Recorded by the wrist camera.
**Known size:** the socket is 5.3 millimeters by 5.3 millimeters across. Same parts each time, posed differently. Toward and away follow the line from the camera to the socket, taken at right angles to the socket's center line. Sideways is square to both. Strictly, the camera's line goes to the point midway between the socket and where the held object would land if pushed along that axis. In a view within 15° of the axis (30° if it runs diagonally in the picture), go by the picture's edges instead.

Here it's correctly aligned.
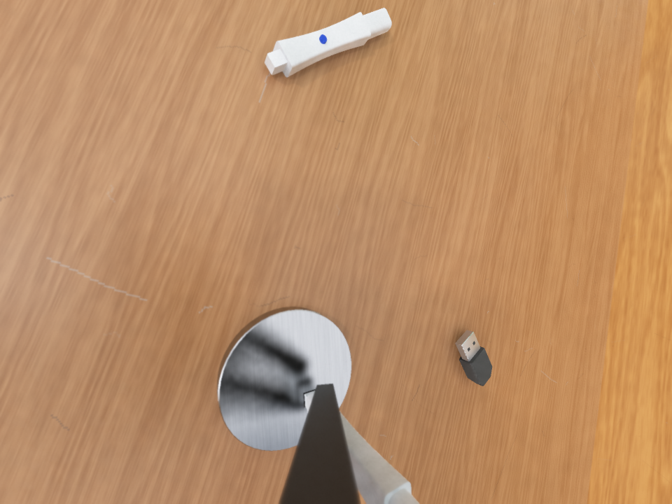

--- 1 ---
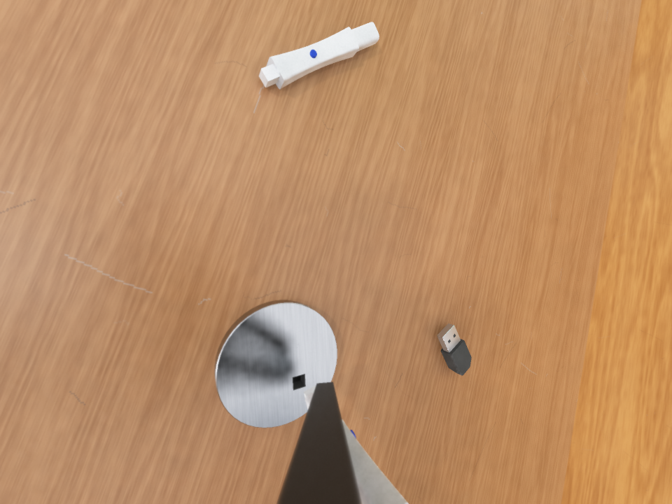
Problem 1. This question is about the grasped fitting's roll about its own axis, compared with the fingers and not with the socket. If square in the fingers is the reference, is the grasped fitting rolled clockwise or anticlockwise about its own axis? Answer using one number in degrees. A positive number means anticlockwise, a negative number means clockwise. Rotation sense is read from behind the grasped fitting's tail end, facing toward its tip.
12.4

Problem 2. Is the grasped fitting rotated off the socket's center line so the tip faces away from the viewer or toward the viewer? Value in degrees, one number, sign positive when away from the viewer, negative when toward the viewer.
-4.8

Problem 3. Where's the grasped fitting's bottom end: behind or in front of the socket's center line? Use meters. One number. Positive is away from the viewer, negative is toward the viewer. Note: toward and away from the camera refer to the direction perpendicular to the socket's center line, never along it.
-0.0009

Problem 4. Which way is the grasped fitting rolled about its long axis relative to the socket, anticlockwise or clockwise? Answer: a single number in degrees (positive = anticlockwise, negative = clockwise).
12.4
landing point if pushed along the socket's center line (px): (299, 379)

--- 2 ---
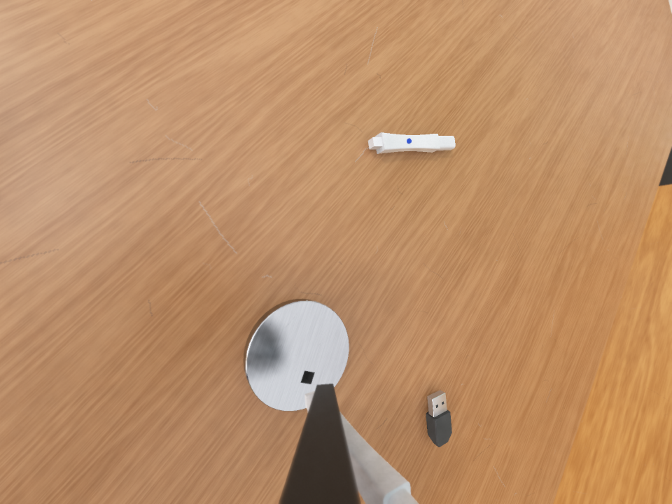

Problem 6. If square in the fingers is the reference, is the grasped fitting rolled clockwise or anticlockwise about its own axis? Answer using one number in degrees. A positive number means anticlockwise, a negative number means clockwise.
0.0

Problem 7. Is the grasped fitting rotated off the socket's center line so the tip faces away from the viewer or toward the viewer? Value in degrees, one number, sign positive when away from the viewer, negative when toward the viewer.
0.0

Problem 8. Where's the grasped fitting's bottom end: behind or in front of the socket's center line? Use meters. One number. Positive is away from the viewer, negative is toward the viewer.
-0.0071

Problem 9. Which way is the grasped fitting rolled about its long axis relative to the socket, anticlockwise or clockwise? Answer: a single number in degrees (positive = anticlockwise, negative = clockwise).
24.7
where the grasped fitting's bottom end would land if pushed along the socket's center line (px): (292, 374)

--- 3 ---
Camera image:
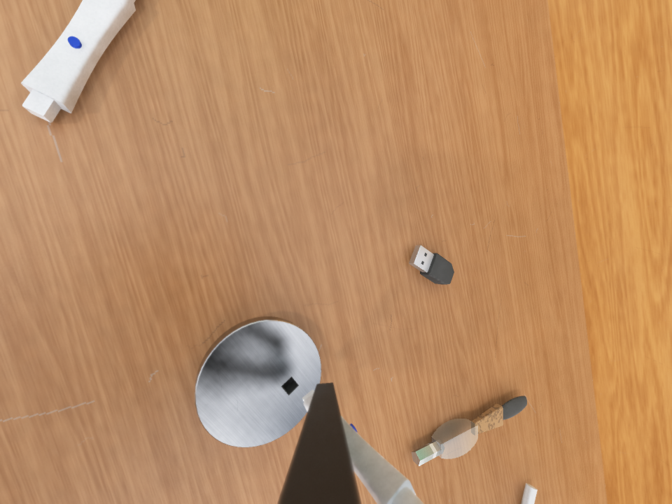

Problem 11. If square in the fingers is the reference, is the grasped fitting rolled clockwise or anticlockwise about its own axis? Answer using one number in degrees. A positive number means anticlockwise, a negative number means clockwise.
21.7

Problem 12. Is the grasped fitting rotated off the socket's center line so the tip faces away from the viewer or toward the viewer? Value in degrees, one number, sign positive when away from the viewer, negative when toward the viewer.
-1.2

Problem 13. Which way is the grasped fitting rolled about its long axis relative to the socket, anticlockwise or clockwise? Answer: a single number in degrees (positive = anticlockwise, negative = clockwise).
-9.9
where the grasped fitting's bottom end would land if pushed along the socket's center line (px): (296, 381)

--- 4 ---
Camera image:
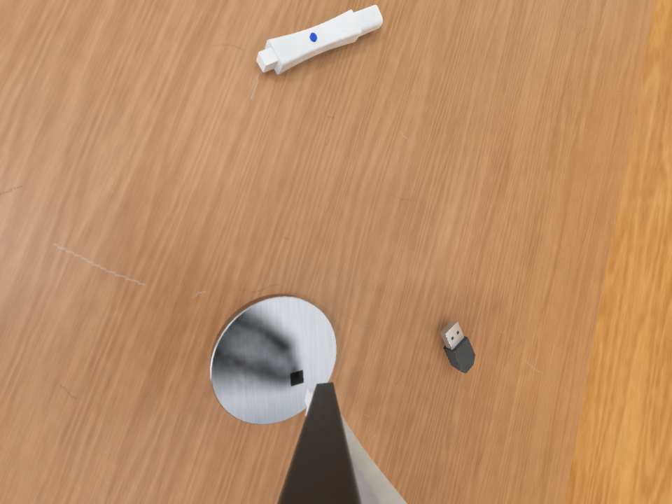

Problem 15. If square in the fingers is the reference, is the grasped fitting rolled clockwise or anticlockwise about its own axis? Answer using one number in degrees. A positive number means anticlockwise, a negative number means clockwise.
-14.7

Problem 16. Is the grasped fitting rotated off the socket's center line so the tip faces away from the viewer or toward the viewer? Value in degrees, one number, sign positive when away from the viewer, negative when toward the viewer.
-2.8

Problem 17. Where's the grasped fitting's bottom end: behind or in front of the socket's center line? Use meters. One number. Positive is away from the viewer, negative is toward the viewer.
0.0031

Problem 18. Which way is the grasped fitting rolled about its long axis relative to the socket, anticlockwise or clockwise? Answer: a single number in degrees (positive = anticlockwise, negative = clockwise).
-14.6
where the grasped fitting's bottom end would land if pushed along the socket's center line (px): (302, 381)

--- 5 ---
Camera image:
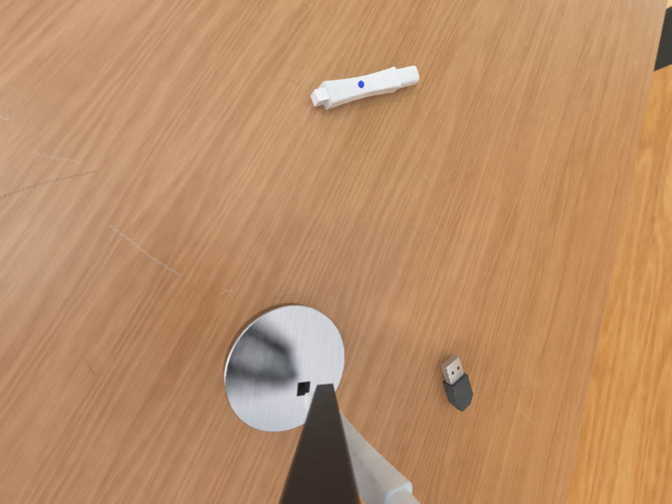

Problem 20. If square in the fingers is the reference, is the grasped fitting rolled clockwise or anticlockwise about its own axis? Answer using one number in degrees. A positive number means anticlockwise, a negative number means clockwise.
-5.2

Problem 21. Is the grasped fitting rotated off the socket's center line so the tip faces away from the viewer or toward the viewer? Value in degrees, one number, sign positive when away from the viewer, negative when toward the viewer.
0.0

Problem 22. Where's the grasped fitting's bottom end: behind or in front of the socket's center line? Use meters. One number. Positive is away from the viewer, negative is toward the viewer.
-0.0018

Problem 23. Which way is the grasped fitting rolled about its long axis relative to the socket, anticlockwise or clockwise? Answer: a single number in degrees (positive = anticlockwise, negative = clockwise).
4.5
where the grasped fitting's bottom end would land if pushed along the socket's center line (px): (301, 385)

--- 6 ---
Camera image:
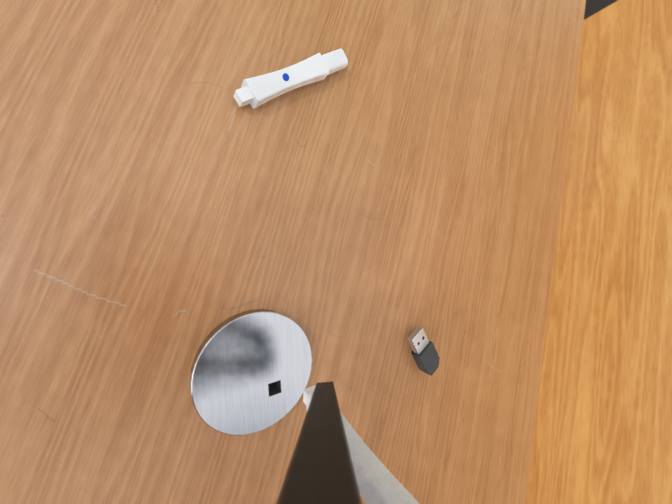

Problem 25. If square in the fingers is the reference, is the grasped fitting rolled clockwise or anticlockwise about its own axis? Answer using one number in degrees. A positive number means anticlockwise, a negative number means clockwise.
0.0

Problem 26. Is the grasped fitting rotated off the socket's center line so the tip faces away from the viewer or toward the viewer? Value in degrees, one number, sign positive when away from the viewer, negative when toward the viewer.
-8.3

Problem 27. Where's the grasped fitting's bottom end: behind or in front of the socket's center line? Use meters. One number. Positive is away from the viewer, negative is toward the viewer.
-0.0016

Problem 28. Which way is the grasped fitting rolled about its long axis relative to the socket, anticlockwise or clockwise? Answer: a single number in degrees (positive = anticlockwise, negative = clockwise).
0.0
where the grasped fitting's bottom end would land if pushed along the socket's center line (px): (287, 371)

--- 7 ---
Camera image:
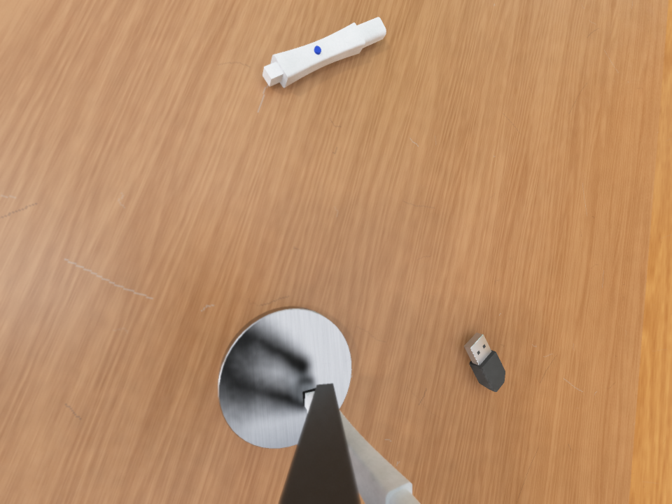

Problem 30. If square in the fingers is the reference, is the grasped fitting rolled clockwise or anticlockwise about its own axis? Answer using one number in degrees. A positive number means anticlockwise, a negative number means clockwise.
-6.3

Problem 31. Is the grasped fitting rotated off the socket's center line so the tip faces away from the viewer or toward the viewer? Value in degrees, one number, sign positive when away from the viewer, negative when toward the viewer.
-4.1

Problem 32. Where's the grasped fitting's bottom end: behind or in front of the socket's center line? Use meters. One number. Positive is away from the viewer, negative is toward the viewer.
0.0000

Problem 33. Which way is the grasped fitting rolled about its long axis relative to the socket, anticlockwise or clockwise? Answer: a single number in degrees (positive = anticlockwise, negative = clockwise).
-6.3
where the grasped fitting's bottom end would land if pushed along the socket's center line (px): (310, 397)
